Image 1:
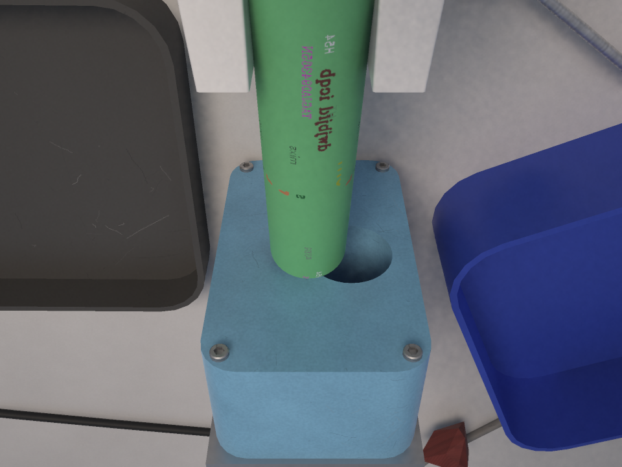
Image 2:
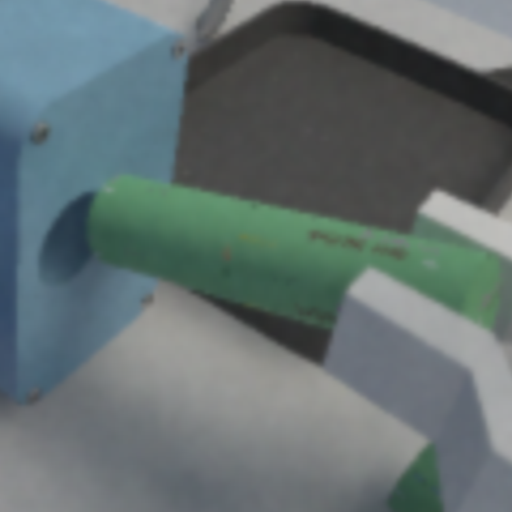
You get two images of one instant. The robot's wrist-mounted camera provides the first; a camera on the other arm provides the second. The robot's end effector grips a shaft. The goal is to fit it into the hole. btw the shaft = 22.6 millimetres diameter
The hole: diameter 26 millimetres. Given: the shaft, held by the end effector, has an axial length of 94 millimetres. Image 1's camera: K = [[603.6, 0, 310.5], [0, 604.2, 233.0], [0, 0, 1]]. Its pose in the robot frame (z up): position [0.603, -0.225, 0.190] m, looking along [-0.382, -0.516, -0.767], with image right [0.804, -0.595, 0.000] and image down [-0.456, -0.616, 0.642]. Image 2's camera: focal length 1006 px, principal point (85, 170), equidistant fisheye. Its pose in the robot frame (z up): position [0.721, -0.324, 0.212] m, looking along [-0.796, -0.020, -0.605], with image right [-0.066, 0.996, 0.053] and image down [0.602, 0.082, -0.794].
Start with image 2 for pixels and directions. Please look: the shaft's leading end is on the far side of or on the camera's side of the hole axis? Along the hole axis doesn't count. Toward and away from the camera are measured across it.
Far side
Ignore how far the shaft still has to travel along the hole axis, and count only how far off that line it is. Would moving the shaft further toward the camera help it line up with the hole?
Yes
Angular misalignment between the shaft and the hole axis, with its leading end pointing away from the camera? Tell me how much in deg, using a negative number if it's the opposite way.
14
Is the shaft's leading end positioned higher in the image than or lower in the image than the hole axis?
Higher
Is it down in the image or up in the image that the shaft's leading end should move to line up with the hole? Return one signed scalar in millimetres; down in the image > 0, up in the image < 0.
9.6
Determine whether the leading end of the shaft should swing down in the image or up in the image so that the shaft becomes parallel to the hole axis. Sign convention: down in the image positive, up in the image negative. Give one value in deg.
-12
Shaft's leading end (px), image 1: (308, 245)
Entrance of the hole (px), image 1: (349, 252)
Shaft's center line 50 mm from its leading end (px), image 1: (309, 132)
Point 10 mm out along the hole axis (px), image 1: (350, 227)
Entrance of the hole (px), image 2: (73, 239)
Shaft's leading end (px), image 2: (118, 220)
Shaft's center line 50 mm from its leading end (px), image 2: (292, 264)
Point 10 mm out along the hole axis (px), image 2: (106, 258)
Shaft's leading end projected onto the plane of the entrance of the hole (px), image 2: (107, 213)
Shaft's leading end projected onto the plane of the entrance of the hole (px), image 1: (308, 254)
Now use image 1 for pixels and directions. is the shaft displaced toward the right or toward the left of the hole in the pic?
toward the left
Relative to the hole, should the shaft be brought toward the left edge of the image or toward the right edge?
It should be brought toward the right edge.
